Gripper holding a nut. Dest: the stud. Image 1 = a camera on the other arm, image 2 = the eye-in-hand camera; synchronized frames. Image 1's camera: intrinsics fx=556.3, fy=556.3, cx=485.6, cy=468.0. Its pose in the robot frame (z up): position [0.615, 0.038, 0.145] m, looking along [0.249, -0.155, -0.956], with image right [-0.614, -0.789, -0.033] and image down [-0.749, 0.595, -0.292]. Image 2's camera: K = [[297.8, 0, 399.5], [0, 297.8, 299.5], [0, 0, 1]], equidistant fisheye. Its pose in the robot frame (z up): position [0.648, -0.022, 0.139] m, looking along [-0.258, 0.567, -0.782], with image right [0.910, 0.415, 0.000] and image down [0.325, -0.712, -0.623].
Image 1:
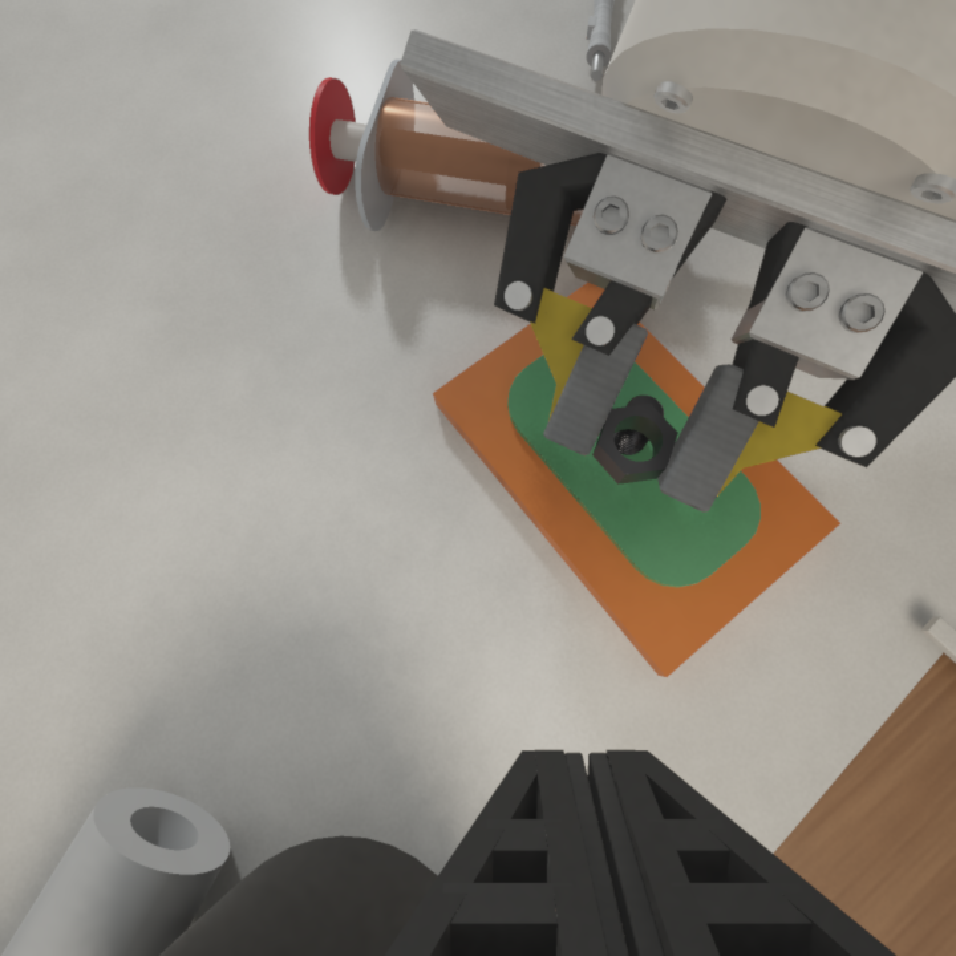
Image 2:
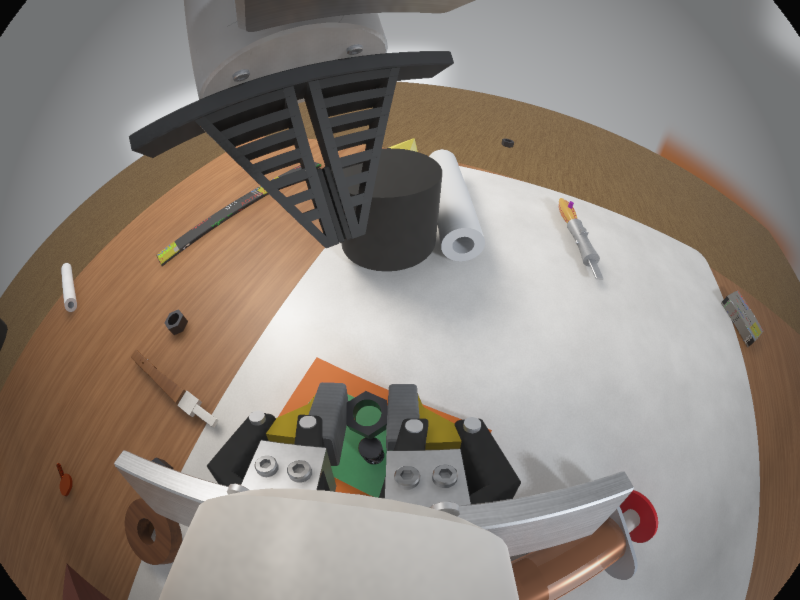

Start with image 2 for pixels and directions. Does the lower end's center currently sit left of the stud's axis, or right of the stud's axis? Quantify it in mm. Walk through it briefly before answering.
Lower end at [369, 418], stud at [369, 447]
Gap along the axis ≈ 1.8 mm
Pushed straight on, it lands at [369, 419]
Its miss has a component of 1.3 px left
Scale that way ≈ 3.04 px/mm
Offset = 1.3 / 3.04 = 0.4 mm
=> 0.4 mm left

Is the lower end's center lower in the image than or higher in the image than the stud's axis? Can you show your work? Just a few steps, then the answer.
Lower end at [369, 418], stud at [369, 447]
Gap along the axis ≈ 1.8 mm
Pushed straight on, it lands at [369, 419]
Its miss has a component of 27.6 px up in the image
Scale that way ≈ 2.88 px/mm
Offset = 27.6 / 2.88 = 9.6 mm
=> Higher

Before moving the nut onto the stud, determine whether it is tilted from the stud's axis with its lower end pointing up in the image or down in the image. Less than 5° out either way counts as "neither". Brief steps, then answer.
Lower end at [369, 418]
10 mm back along its center line: [365, 409]
If it were straight, that would be at [366, 409]
The difference has a component of 0.2 px down in the image
At about 3.14 px/mm, that's 0.2 / 3.14 = 0.1 mm
Its upper end leans asin(0.1 / 10) = 1° that way, so its lower end points up in the image
=> neither
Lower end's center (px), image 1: [629, 450]
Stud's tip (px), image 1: [645, 412]
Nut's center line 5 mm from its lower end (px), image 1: [635, 441]
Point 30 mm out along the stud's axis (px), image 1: [693, 333]
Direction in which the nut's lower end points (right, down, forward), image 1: [0.02, 0.29, 0.96]
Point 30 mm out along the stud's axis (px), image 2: [357, 424]
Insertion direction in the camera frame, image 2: [0.00, 0.62, 0.78]
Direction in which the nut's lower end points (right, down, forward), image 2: [0.01, 0.62, 0.79]
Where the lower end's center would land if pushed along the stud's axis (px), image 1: [627, 453]

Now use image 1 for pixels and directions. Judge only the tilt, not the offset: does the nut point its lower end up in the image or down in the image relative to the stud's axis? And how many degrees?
0°
